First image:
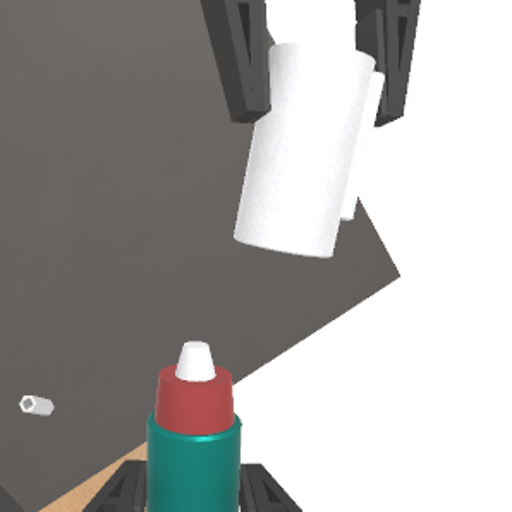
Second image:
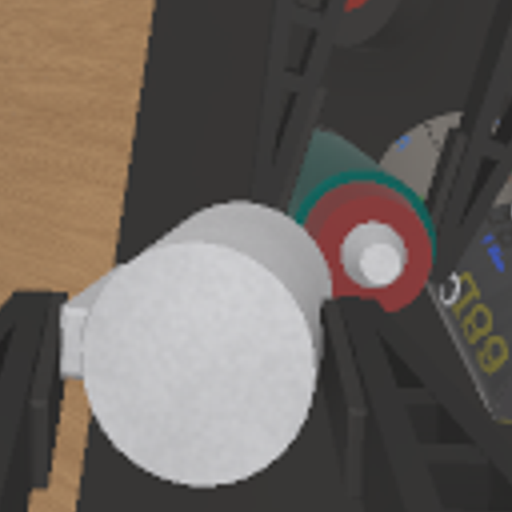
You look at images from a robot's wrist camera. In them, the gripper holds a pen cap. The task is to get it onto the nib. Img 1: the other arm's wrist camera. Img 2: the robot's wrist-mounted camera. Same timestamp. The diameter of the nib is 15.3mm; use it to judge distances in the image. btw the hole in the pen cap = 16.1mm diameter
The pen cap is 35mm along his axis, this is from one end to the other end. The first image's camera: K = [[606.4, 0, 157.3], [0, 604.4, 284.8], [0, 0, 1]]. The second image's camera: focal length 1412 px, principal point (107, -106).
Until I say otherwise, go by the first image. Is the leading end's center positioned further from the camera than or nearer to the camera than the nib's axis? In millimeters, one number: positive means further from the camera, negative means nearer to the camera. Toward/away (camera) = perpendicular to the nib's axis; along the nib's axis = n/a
6.8

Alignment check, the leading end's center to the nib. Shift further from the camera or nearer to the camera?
Nearer

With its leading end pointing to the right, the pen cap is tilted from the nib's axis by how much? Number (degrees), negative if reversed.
-9

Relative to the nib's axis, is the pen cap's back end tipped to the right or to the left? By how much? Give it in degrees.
9 deg right

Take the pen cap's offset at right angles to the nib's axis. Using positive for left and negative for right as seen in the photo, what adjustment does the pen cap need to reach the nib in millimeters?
+15.2 mm
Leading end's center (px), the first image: (281, 247)
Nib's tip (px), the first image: (196, 344)
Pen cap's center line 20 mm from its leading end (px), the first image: (304, 140)
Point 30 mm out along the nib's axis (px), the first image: (199, 182)
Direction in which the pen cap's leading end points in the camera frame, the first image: [-0.17, 0.97, 0.18]
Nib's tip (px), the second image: (380, 263)
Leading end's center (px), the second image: (242, 294)
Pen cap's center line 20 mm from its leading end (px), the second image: (218, 329)
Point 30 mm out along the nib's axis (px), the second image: (427, 320)
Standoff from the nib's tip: 17.9 mm
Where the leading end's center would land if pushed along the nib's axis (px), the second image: (234, 263)
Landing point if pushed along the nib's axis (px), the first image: (277, 338)
